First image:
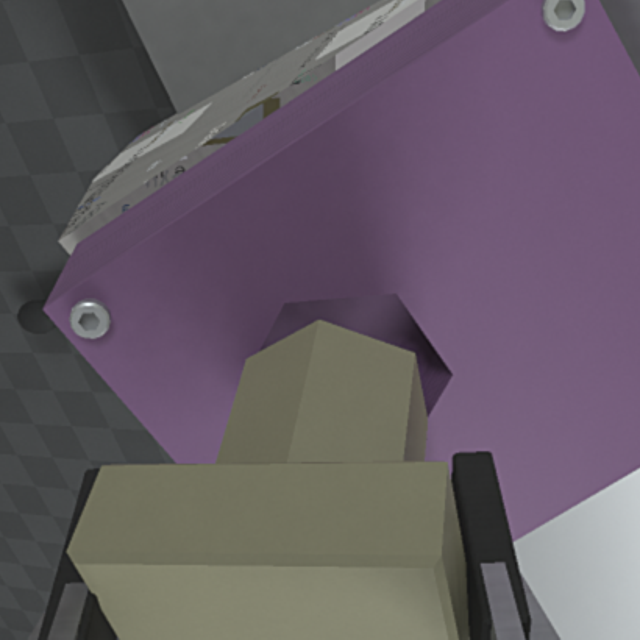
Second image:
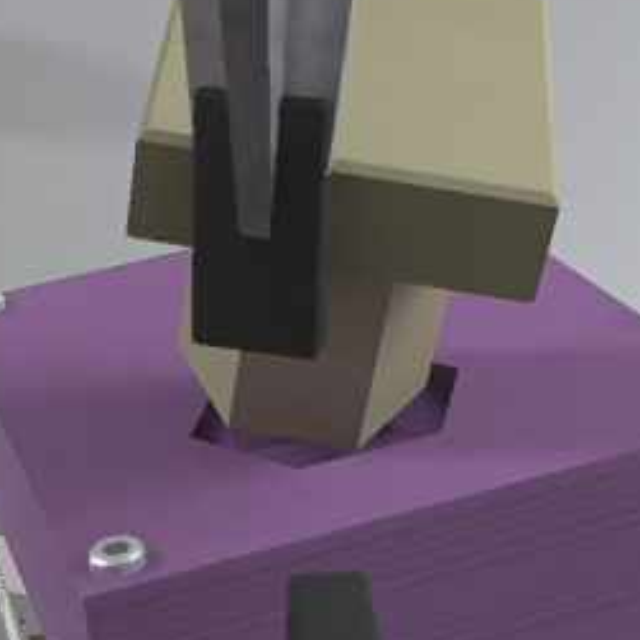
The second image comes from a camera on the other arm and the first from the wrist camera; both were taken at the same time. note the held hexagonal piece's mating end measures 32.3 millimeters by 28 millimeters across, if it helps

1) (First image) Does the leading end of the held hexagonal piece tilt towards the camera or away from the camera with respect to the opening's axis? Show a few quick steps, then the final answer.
Leading end at (338, 390)
30 mm back along its center line: (308, 547)
If it were straight, that would be at (354, 496)
The difference has a component of 52.0 px away from the camera
At about 5.99 px/mm, that's 52.0 / 5.99 = 8.7 mm
Its tail end leans asin(8.7 / 30) = 17° that way, so its leading end points towards the camera
Answer: Towards
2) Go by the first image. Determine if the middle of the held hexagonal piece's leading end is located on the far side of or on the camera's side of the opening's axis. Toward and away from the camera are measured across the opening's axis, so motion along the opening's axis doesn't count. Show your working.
The first image: leading end at (338, 390), opening at (346, 384)
The second image: leading end at (301, 365), opening at (326, 402)
Let g be the gap along the axis, d the offset away from the first image's camera, and s the offset to the right in the first image
s ≈ -1.4 mm
In the first image it looks 0.8 mm out along the axis: 0.48 g + 0.88 d + 0.01 s = 0.8
In the second image it looks 5.0 mm out along the axis: 0.91 g - 0.06 d + 0.42 s = 5.0
Solving: g = 6.0 mm, d = -2.3 mm
Answer: Camera's side
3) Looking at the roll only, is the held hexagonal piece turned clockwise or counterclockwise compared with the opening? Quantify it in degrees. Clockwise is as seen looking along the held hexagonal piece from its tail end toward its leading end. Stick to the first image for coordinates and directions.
Clockwise, 23°
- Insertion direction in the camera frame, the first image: [-0.09, -0.35, 0.93]
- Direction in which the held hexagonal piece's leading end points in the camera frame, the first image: [0.13, -0.63, 0.77]
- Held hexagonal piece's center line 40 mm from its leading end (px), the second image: (349, 108)
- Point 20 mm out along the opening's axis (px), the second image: (306, 259)
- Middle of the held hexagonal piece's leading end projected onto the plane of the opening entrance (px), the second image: (306, 408)
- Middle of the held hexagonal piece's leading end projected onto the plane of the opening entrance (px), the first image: (335, 373)
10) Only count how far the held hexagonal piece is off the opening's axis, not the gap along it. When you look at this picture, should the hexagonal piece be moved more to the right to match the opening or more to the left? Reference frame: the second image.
right
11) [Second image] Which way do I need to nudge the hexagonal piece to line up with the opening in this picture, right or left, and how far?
Right, 2.6 mm
